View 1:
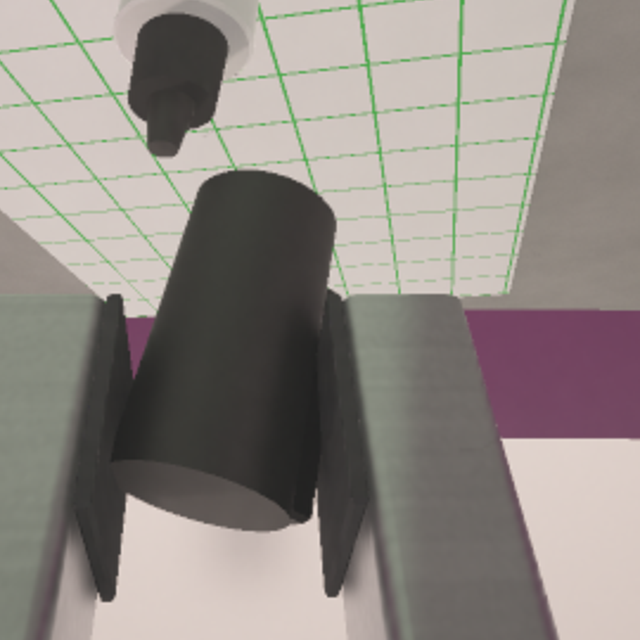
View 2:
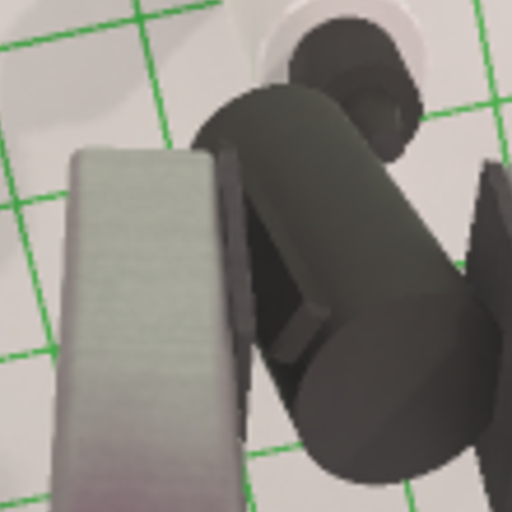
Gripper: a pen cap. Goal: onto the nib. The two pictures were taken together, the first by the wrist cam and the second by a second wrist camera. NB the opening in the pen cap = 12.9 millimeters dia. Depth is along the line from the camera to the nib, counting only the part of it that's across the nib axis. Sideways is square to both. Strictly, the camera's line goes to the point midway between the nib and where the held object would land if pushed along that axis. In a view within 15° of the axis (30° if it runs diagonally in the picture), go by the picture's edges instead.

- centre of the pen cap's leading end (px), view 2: (269, 162)
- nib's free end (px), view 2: (387, 146)
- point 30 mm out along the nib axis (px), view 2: (497, 347)
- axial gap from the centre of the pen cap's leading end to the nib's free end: 6 mm

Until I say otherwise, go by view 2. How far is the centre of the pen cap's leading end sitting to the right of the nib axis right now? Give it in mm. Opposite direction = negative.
-11
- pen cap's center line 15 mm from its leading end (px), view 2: (331, 267)
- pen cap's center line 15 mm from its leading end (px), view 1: (234, 339)
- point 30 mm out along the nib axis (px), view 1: (109, 429)

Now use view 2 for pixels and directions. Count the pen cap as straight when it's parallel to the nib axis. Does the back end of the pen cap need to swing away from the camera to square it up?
No

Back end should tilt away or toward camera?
toward

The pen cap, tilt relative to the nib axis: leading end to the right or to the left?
left

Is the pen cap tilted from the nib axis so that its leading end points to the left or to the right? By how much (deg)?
6° left
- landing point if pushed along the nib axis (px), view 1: (268, 167)
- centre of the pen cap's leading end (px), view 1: (265, 212)
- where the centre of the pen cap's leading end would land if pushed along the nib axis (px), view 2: (257, 130)
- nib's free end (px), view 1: (163, 149)

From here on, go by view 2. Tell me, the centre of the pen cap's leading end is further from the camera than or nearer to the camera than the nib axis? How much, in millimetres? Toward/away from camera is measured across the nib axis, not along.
7 mm nearer

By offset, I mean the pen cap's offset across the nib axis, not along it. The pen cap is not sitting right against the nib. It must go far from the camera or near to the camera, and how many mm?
Far from the camera, by 7 mm.

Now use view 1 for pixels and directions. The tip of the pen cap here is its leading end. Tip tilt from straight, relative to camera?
3° away from the camera.

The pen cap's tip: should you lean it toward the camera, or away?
toward
